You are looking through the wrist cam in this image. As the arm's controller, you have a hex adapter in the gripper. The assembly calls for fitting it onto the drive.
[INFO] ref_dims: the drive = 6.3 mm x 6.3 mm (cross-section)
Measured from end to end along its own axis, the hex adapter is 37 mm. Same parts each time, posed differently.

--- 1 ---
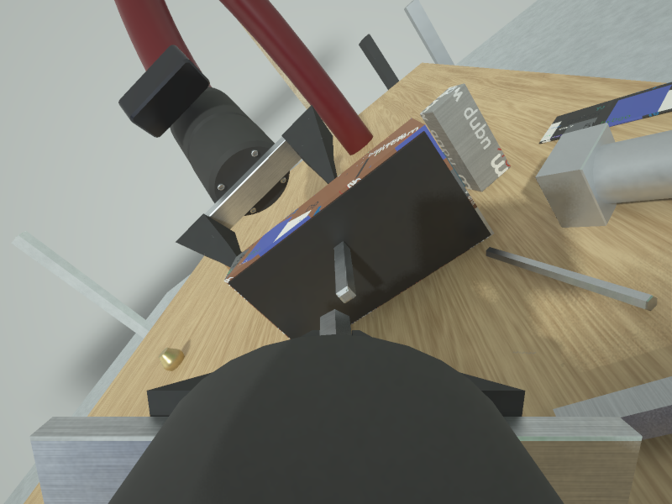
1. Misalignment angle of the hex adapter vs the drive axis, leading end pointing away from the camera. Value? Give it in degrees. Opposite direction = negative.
+8
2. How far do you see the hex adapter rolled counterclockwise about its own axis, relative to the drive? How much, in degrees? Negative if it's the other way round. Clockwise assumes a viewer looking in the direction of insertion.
-8
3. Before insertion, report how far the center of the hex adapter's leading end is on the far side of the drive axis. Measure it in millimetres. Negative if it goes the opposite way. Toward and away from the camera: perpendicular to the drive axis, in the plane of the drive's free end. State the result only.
+2.9
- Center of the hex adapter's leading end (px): (334, 323)
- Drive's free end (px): (346, 296)

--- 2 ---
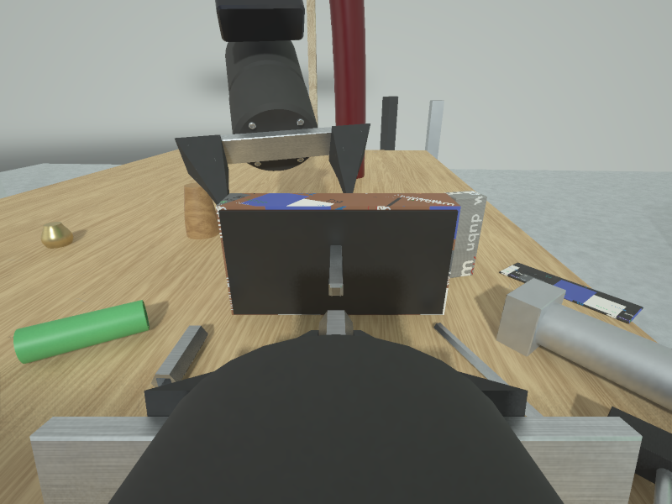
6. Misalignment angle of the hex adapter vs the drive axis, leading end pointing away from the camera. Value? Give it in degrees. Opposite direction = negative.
0
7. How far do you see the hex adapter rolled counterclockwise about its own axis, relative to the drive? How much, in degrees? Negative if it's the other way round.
0
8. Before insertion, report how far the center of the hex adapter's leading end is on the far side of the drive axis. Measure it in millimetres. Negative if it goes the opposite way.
0.0
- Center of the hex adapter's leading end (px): (335, 322)
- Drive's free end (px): (335, 291)

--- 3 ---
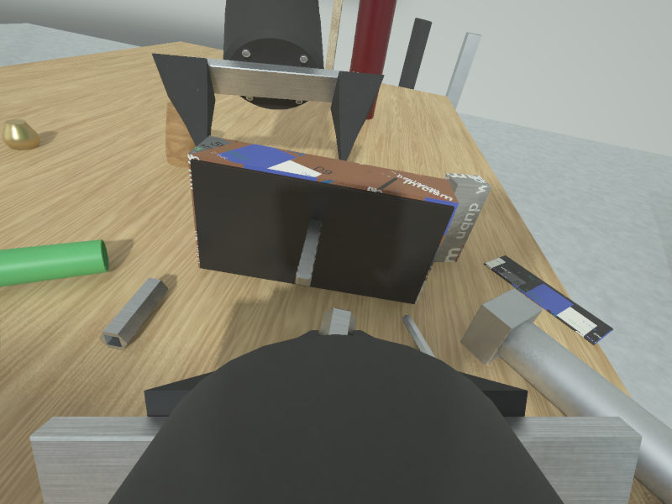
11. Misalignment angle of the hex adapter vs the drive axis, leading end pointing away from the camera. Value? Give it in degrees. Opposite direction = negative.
-18
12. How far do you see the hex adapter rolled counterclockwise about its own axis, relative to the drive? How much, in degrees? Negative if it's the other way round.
-1
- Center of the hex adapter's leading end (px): (340, 315)
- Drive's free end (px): (302, 281)

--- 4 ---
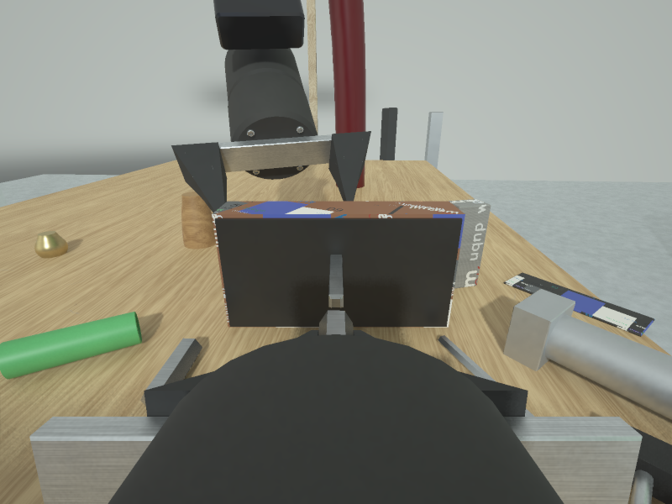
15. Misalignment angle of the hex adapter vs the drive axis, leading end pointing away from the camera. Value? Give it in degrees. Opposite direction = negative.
0
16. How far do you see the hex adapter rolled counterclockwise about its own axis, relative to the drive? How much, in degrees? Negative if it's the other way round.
0
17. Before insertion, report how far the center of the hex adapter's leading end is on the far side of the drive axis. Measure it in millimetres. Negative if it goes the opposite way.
0.0
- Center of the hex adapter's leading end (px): (336, 322)
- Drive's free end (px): (336, 302)

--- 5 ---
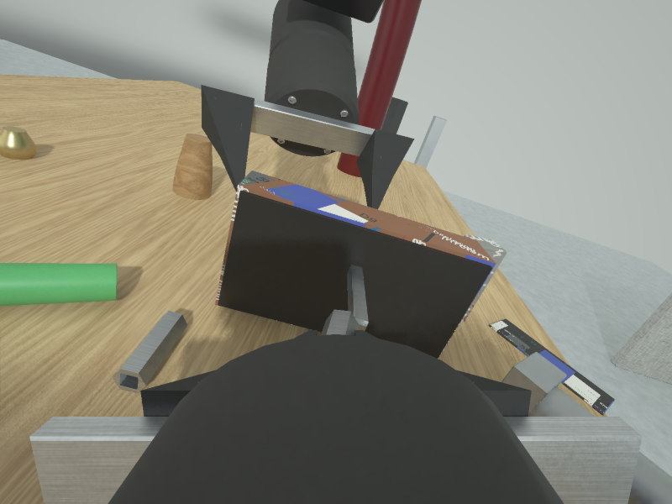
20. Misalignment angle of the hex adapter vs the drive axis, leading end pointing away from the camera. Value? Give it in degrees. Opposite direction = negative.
+2
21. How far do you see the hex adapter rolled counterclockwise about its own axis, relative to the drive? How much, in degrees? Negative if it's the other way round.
+18
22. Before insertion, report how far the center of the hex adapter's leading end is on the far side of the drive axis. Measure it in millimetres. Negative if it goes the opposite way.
-4.2
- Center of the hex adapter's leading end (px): (342, 322)
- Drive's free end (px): (358, 328)
